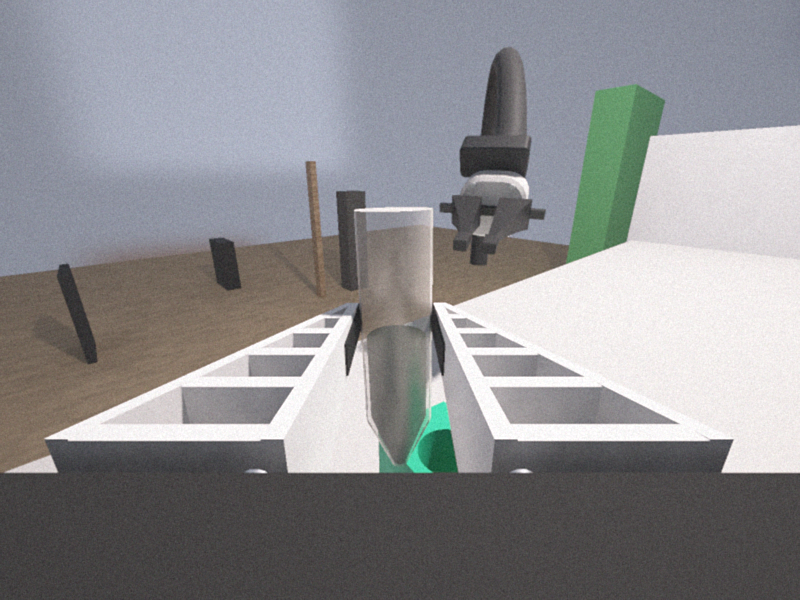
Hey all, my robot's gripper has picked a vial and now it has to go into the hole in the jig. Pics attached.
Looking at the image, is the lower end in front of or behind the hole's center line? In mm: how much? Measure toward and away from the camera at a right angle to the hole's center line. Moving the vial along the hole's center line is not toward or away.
8.2 mm in front
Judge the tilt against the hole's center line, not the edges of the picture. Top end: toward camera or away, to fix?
toward
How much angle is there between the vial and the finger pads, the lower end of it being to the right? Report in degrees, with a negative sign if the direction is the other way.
1
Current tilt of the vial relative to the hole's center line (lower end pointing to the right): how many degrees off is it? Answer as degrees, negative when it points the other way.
1
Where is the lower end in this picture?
[399, 460]
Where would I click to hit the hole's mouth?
[449, 451]
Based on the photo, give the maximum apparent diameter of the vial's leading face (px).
15
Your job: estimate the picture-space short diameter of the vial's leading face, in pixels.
12
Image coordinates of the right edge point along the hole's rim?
[481, 453]
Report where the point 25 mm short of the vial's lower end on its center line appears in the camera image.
[398, 414]
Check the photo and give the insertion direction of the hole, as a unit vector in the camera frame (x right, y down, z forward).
[0.00, 0.94, 0.34]
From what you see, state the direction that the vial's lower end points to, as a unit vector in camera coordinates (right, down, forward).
[0.02, 0.95, 0.30]
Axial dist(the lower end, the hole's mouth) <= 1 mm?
Yes
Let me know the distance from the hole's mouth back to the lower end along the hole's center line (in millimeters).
0.3
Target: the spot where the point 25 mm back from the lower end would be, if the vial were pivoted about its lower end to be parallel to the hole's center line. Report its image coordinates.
[399, 415]
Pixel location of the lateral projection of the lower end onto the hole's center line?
[449, 450]
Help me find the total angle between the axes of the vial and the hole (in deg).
2
